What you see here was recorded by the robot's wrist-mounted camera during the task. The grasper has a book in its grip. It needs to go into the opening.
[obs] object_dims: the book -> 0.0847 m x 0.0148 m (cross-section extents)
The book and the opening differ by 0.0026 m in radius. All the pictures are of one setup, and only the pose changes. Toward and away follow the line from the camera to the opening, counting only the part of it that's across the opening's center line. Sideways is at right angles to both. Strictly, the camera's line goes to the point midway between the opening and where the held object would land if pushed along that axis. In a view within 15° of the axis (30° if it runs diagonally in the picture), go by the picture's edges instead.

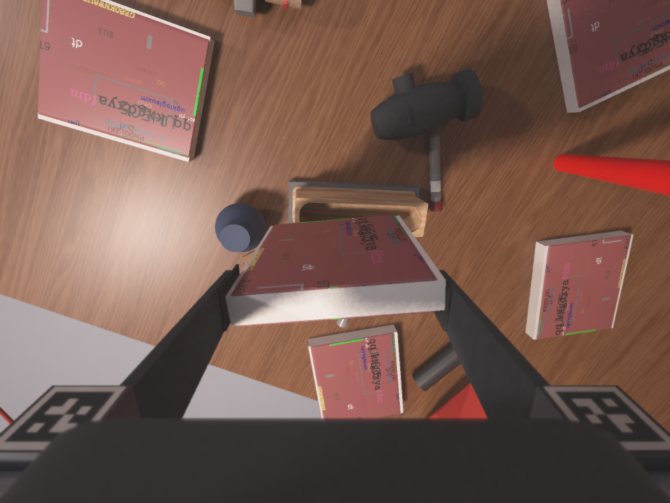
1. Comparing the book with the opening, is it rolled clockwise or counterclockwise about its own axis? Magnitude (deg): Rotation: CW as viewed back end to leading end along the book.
counterclockwise, 8.3 deg

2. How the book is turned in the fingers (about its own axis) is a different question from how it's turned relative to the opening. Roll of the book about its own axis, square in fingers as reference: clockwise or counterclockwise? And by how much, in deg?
counterclockwise, 4.9 deg

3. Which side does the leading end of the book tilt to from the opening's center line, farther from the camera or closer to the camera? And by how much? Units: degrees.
farther, 2.8 deg

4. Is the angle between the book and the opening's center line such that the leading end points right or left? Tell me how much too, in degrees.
right, 5.2 deg

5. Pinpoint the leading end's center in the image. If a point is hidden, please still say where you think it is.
(334, 230)

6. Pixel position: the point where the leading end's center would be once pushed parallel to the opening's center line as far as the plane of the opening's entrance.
(331, 221)

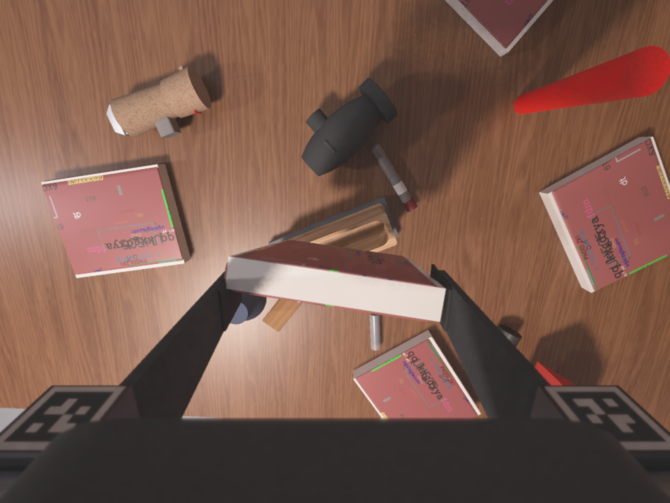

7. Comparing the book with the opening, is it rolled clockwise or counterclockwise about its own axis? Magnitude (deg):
clockwise, 29.6 deg

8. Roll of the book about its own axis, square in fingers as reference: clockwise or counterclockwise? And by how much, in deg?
clockwise, 7.8 deg

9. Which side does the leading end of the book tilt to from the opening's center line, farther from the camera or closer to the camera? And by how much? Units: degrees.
farther, 10.4 deg

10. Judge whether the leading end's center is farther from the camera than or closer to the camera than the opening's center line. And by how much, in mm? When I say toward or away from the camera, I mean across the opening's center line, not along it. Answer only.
closer, 4.5 mm

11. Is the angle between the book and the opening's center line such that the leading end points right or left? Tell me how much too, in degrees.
right, 3.7 deg

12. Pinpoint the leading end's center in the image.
(344, 258)

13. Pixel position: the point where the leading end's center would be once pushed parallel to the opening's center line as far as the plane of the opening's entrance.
(344, 246)

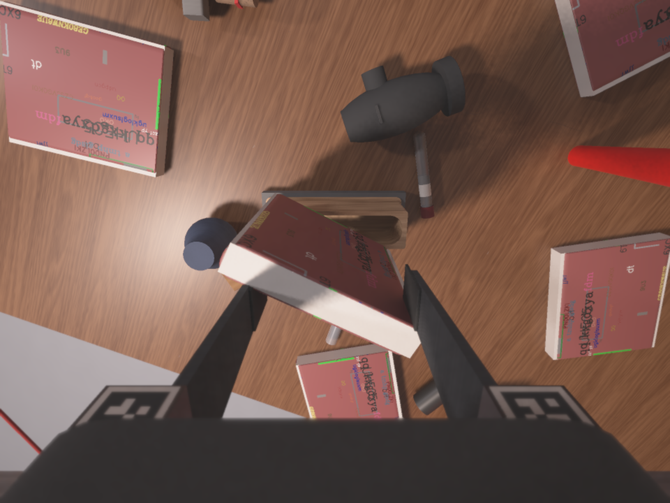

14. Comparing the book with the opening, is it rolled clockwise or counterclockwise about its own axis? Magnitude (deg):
clockwise, 27.5 deg

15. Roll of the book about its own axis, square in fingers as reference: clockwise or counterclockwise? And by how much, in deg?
clockwise, 27.5 deg

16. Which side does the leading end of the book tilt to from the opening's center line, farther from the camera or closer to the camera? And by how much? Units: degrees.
0.0 deg

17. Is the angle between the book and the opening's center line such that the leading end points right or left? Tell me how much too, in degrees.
0.0 deg

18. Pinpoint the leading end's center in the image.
(328, 230)

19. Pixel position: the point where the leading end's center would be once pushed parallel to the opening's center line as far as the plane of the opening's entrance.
(328, 230)

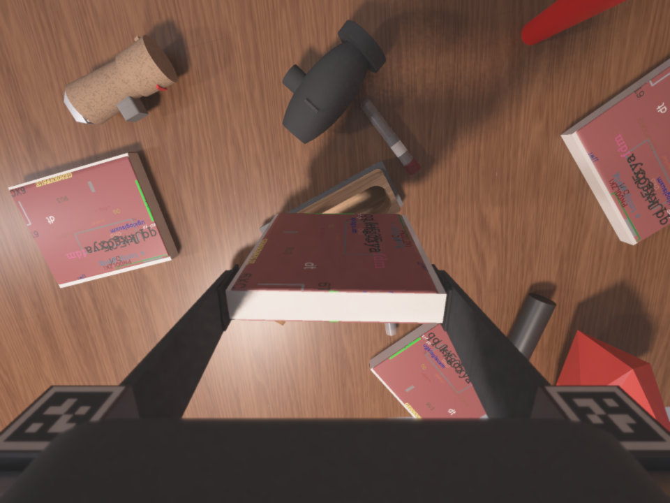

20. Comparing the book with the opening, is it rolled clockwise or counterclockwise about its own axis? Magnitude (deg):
clockwise, 28.7 deg

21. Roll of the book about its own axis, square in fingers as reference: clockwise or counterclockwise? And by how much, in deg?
counterclockwise, 0.2 deg

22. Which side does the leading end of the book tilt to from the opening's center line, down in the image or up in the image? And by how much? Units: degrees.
up, 6.5 deg

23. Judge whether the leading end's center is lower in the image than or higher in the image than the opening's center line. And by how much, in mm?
higher, 3.0 mm

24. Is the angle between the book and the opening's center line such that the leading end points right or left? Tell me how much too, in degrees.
right, 0.3 deg

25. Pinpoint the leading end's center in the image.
(339, 224)

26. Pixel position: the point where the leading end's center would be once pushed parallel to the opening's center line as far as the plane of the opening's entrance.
(339, 222)

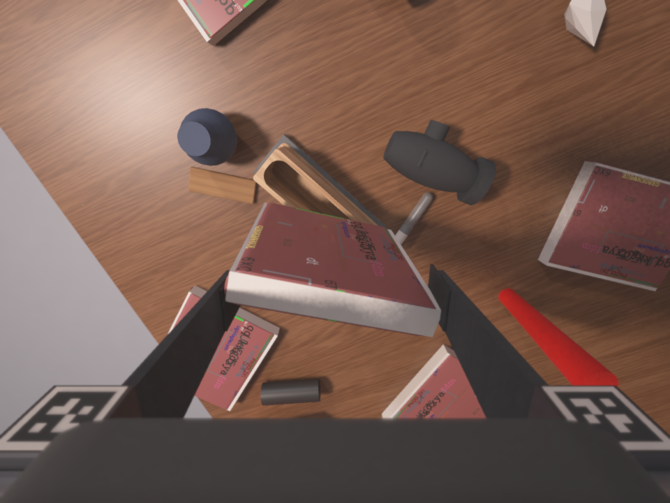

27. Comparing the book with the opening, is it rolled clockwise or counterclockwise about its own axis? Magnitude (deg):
counterclockwise, 28.2 deg

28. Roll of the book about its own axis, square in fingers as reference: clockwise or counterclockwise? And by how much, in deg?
clockwise, 13.6 deg

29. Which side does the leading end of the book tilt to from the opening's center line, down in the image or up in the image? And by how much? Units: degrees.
up, 2.4 deg

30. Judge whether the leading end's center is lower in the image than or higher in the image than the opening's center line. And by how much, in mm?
lower, 6.3 mm

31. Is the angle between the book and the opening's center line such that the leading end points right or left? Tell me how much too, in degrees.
left, 3.4 deg

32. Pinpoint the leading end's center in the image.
(326, 225)

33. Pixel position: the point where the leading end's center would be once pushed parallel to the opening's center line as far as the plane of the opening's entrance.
(327, 220)

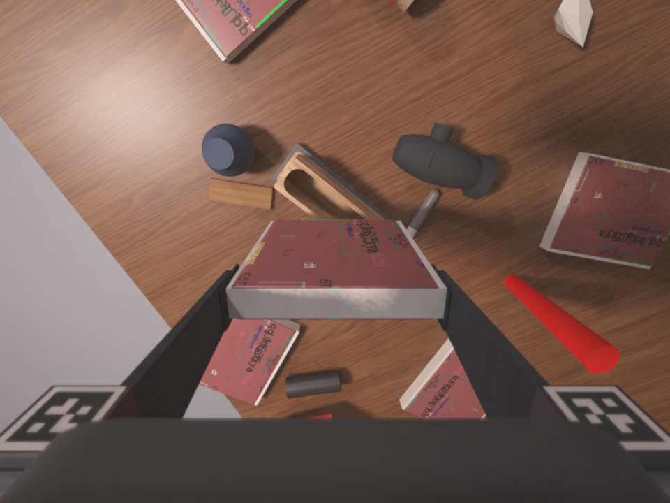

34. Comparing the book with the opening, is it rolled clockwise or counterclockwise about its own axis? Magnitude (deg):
counterclockwise, 38.8 deg

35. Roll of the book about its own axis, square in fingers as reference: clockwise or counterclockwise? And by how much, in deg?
0.0 deg

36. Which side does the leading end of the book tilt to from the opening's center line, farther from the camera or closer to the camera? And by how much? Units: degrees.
farther, 0.9 deg

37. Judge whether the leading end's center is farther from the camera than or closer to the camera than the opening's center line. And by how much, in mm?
farther, 3.0 mm

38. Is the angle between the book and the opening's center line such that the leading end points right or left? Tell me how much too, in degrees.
right, 1.6 deg

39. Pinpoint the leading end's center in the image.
(334, 230)

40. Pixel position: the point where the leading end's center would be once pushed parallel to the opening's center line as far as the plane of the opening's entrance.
(333, 218)

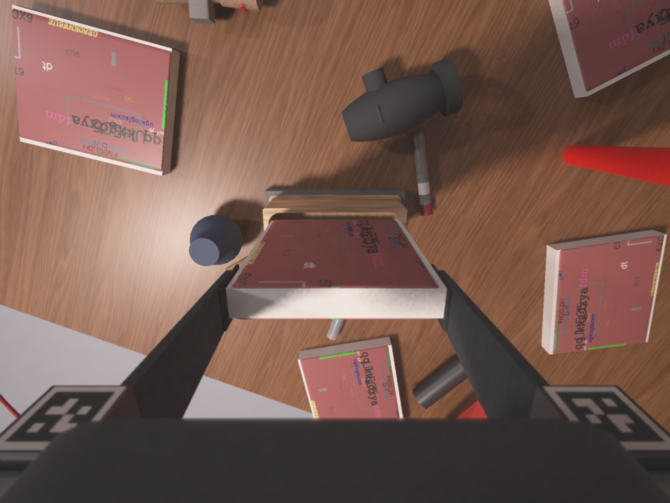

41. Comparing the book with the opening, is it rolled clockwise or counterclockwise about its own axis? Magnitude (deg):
0.0 deg

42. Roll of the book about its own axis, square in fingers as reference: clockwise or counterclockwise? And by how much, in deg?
0.0 deg

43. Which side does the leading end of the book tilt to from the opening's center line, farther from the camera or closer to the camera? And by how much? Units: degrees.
0.0 deg

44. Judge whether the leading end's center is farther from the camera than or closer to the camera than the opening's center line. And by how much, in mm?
0.0 mm

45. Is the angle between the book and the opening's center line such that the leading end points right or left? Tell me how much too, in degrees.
0.0 deg

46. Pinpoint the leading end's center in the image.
(334, 230)

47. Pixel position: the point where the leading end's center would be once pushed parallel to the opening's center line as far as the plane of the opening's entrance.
(334, 227)
